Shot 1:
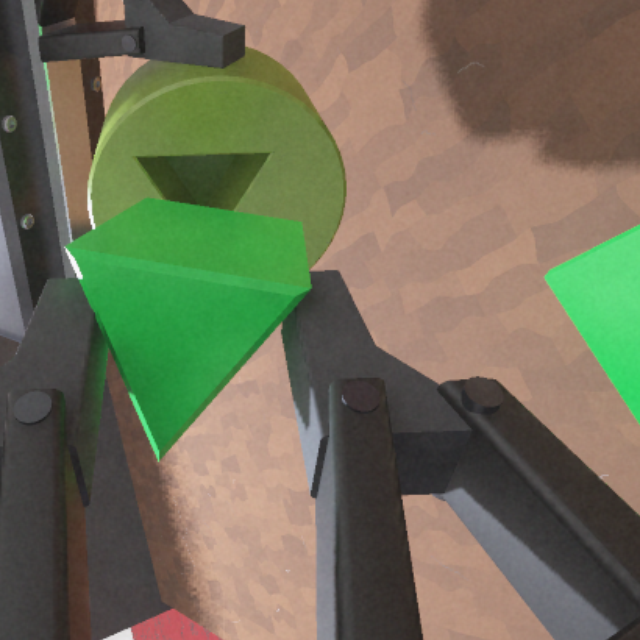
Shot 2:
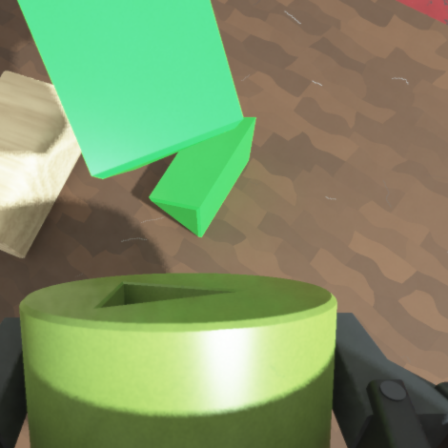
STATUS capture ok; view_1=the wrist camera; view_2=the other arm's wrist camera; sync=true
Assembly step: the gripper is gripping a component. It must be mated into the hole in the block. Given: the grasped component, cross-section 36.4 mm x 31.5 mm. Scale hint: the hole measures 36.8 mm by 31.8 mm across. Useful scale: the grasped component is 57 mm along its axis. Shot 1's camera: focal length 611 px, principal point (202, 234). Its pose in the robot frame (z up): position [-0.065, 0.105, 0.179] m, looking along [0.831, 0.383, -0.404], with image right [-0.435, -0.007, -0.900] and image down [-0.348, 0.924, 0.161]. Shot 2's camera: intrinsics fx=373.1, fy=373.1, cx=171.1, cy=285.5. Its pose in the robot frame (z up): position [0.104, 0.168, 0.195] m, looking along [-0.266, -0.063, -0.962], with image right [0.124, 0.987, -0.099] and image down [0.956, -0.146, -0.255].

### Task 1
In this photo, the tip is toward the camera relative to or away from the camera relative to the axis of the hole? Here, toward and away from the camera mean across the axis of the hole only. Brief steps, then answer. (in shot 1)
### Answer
Shot 1: tip at (217, 252), hole at (204, 191)
Shot 2: tip at (157, 159), hole at (157, 291)
Let g be the gap along the axis, d the offset away from shot 1's camera, and s the offset to the right in shot 1
s ≈ 1.7 mm
In shot 1 it looks 14.6 mm out along the axis: 0.45 g + 0.9 d - 0.01 s = 14.6
In shot 2 it looks 31.0 mm out along the axis: 0.99 g + 0.16 s = 31.0
Solving: g = 31.0 mm, d = 0.7 mm
=> Away
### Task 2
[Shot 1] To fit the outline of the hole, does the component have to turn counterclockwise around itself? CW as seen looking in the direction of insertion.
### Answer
Yes
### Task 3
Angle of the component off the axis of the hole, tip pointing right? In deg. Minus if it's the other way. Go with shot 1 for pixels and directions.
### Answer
+8
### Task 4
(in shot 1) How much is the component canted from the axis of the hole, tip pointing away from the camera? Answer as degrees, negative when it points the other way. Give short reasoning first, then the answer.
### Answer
Tip at (217, 252)
50 mm back along its center line: (182, 321)
If it were straight, that would be at (235, 411)
The difference has a component of 79.5 px toward the camera
At about 4.65 px/mm, that's 79.5 / 4.65 = 17.1 mm
Its tail end leans asin(17.1 / 50) = 20° that way, so its tip points away from the camera
=> +20
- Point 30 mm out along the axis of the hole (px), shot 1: (209, 247)
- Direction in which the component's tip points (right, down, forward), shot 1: [0.13, -0.19, 0.97]
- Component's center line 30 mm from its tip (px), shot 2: (106, 17)
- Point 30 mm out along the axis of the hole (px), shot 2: (154, 162)
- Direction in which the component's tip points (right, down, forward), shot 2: [0.35, 0.89, 0.29]
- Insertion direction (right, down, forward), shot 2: [0.02, 0.99, 0.14]
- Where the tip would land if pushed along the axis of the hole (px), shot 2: (160, 290)
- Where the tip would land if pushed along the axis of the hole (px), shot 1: (210, 193)
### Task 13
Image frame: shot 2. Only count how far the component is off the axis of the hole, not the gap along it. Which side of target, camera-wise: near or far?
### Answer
Far.
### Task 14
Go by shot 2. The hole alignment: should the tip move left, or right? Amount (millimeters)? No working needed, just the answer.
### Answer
Left, 0.8 mm
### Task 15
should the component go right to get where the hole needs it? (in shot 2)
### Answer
no
